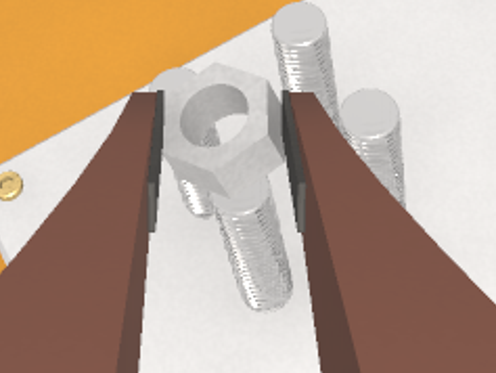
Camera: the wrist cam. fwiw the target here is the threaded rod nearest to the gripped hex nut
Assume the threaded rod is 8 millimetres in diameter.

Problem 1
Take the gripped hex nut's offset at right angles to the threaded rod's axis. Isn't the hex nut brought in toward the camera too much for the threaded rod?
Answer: Yes
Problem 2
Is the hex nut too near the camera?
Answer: Yes
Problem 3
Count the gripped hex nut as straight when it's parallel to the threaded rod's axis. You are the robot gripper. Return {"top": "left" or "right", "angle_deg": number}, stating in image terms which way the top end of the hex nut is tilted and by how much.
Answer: {"top": "left", "angle_deg": 10.5}
